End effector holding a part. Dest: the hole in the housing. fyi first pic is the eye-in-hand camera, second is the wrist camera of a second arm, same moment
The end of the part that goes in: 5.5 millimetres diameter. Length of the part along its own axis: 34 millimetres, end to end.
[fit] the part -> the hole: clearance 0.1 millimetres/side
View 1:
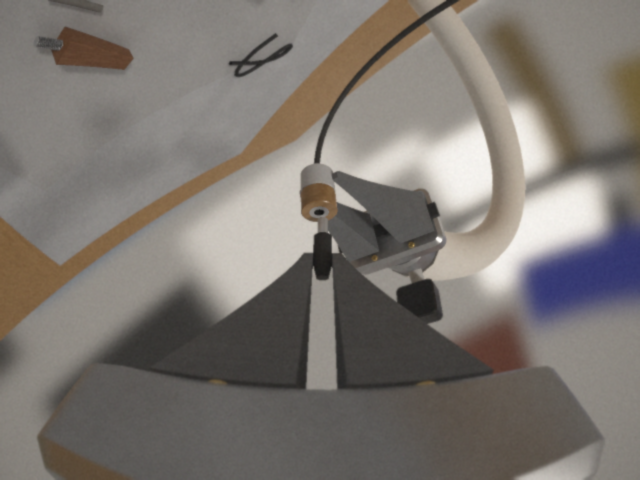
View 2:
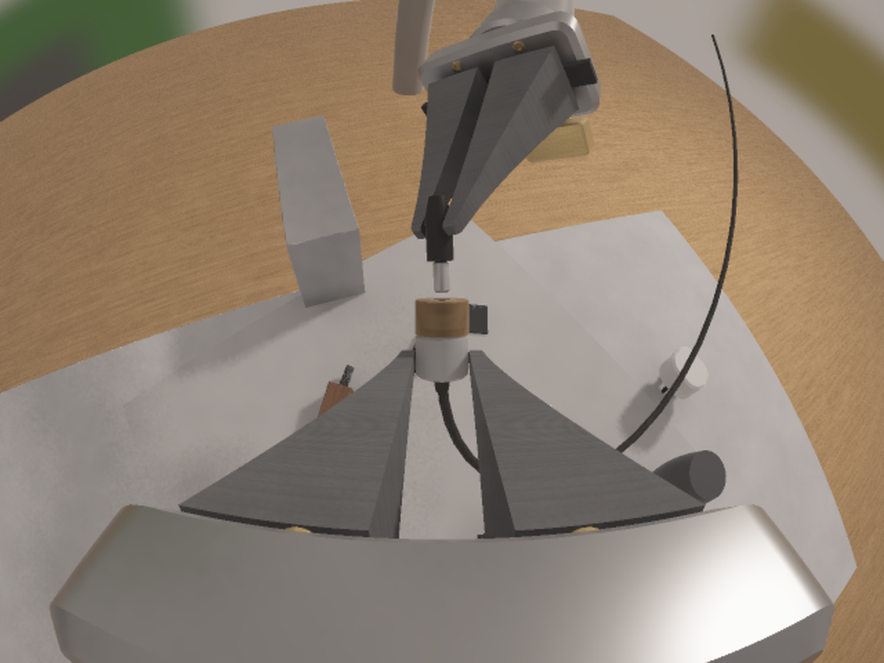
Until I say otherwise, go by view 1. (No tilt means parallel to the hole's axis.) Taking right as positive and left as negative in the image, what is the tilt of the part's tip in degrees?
3°

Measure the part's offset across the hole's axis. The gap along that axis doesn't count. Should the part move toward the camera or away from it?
toward

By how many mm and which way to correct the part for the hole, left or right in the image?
1.6 mm left

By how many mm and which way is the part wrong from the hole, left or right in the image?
1.6 mm right
